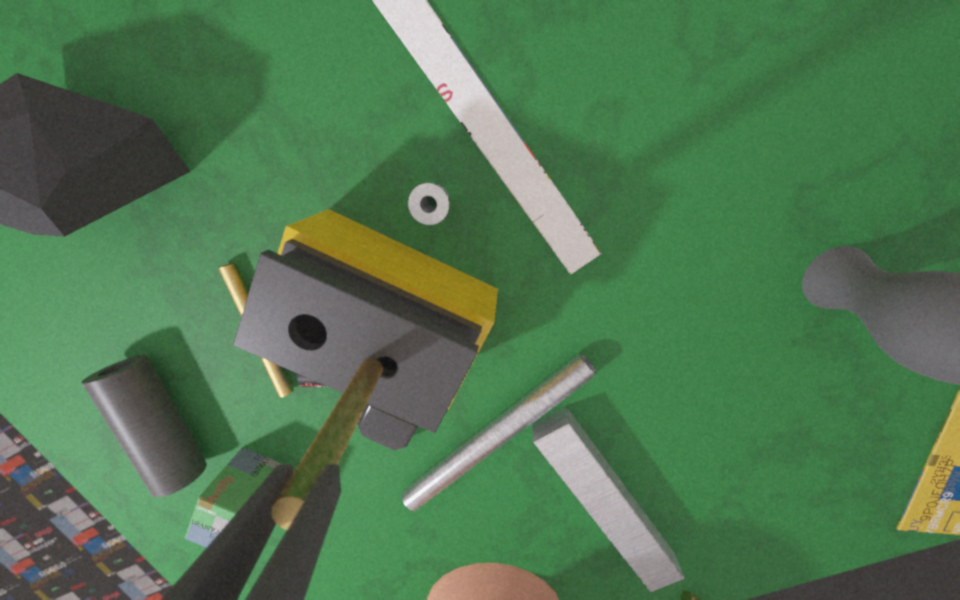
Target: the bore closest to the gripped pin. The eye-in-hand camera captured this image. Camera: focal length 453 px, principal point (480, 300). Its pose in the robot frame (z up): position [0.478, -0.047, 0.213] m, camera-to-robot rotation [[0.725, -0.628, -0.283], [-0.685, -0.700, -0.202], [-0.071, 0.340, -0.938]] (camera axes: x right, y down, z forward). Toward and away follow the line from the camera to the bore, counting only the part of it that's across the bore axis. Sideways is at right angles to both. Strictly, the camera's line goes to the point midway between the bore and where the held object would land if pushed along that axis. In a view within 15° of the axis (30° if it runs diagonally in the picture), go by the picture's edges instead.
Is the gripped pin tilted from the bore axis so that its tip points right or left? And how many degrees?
1 degree left
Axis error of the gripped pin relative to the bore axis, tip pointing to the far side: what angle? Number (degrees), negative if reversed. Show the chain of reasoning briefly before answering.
Tip at (371, 368)
50 mm back along its center line: (328, 446)
If it were straight, that would be at (314, 460)
The difference has a component of 18.3 px to the near side
At about 3.04 px/mm, that's 18.3 / 3.04 = 6.0 mm
Its rear end leans asin(6.0 / 50) = 7° that way, so its tip points to the far side
So: +7
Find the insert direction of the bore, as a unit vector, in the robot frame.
[0.00, 0.00, -1.00]
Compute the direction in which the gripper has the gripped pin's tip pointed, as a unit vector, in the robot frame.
[-0.12, -0.01, -0.99]
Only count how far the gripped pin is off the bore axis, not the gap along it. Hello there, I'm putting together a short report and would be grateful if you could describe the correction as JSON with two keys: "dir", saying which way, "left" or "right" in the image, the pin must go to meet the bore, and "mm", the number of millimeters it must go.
{"dir": "right", "mm": 4.4}
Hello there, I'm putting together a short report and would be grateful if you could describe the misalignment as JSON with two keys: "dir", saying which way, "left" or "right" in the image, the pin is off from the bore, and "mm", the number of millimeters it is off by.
{"dir": "left", "mm": 4.4}
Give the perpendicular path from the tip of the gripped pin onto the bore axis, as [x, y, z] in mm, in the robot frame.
[3.6, -3.6, 0.0]
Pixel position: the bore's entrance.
(386, 367)
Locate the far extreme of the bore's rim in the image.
(381, 376)
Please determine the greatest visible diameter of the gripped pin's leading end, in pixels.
23
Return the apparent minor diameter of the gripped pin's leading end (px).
20
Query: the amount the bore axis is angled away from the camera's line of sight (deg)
32
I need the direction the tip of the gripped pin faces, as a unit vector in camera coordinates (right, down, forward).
[-0.01, -0.25, 0.97]
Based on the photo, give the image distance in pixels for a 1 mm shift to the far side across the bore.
2.4
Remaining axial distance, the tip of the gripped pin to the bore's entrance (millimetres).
1.5 mm
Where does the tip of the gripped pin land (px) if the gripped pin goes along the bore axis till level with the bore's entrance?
(372, 366)
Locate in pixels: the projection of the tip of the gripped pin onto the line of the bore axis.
(384, 369)
